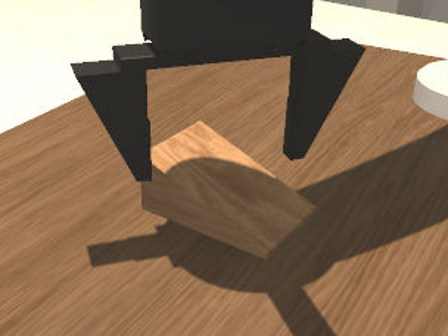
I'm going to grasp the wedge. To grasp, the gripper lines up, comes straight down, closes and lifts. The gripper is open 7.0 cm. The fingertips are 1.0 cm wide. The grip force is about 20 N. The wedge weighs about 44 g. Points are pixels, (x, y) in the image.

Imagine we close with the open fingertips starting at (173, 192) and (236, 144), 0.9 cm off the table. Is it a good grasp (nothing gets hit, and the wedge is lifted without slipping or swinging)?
No.
